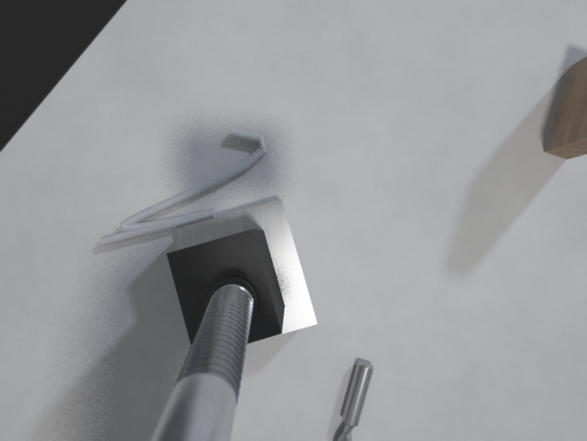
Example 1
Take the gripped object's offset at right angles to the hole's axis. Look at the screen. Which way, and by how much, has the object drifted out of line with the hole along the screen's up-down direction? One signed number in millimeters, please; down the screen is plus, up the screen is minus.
-4 mm
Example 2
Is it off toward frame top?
Yes
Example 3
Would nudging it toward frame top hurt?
Yes
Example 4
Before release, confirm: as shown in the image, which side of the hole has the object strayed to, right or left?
Right
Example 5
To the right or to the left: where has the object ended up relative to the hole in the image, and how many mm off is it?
To the right, 3 mm
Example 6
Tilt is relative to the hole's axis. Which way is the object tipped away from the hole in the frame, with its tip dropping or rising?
rising
